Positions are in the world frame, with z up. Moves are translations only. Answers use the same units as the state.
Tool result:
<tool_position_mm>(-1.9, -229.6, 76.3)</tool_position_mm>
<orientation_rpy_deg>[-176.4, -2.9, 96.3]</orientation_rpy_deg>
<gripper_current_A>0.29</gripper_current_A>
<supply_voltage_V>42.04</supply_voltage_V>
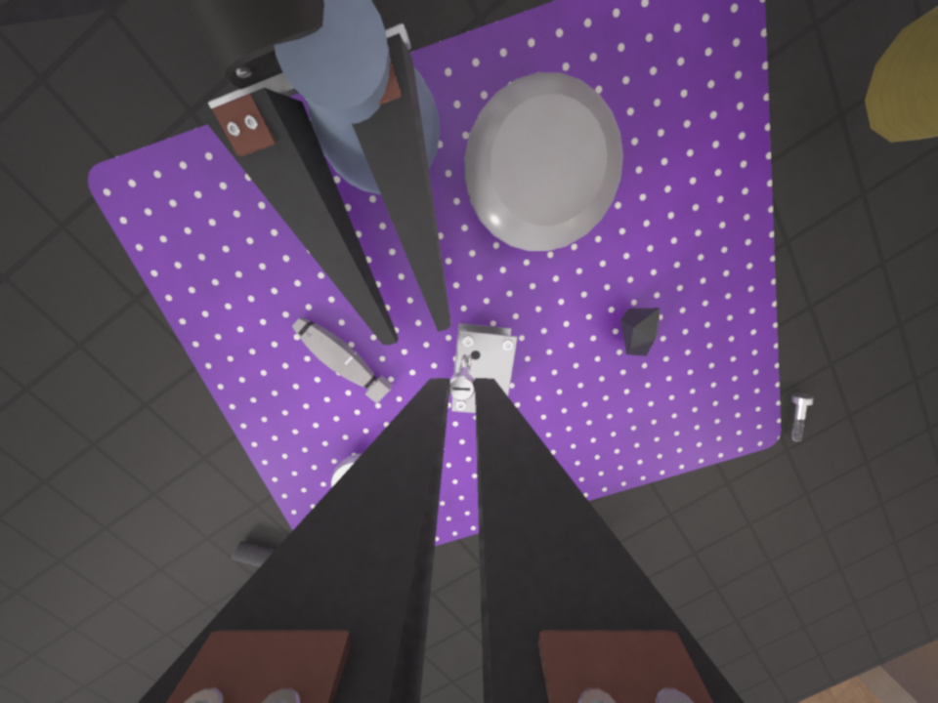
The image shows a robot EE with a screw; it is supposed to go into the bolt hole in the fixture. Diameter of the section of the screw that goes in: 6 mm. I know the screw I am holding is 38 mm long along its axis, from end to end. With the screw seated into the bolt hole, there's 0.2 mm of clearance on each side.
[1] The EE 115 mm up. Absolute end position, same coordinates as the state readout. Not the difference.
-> (-1.9, -229.6, 191.3)
